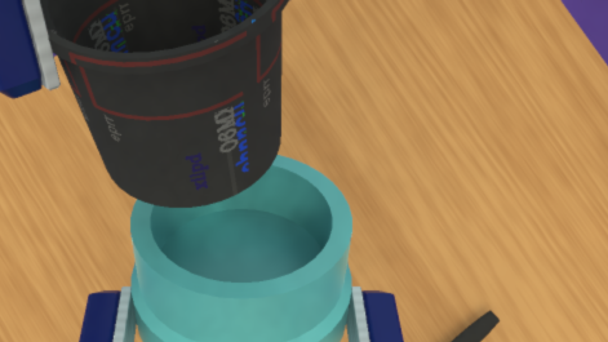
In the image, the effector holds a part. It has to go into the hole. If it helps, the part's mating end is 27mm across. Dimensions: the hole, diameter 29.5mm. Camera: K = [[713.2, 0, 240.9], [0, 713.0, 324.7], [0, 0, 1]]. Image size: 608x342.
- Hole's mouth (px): [241, 217]
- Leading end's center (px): [191, 139]
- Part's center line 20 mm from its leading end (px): [167, 21]
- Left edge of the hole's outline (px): [150, 219]
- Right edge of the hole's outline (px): [331, 214]
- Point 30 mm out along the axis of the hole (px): [241, 40]
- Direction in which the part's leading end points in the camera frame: [0.09, 0.53, 0.84]
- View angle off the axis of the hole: 49°
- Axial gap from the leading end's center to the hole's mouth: 13.0 mm
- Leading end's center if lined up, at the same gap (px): [241, 150]
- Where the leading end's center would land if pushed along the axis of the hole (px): [195, 206]

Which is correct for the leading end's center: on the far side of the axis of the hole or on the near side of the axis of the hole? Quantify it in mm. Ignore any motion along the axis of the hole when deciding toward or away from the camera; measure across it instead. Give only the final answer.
Far side, 2.9 mm

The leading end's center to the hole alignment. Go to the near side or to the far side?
Near side

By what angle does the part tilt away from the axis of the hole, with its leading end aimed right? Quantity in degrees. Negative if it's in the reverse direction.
6

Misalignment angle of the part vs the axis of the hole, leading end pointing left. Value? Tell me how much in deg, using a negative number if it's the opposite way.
-6

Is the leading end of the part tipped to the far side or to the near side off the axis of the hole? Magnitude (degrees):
Far side, 8°
